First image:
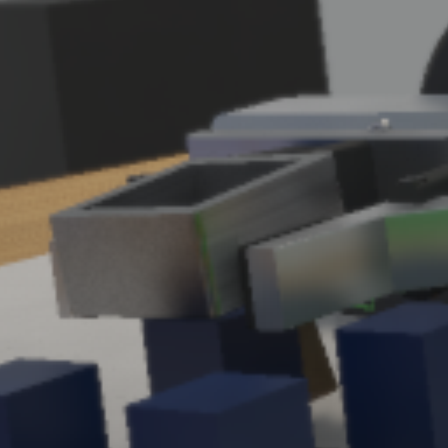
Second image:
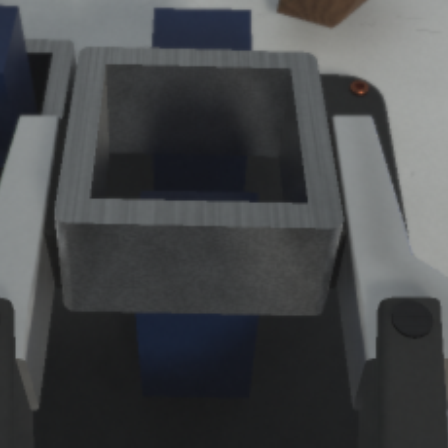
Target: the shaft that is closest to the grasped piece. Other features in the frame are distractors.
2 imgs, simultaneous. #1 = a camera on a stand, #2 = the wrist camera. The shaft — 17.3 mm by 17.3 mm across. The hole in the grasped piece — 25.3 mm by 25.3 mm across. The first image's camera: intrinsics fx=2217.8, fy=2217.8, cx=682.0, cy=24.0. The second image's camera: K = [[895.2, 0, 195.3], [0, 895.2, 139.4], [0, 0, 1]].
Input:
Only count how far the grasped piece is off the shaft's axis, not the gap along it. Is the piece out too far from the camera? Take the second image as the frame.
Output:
Yes

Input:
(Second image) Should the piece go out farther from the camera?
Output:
No

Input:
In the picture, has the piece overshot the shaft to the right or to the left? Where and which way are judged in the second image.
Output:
It has overshot to the left.

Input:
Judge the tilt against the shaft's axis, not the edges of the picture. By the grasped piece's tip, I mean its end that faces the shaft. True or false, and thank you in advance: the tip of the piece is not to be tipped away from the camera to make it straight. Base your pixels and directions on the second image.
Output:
False

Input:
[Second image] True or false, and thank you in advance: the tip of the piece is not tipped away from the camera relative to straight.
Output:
True
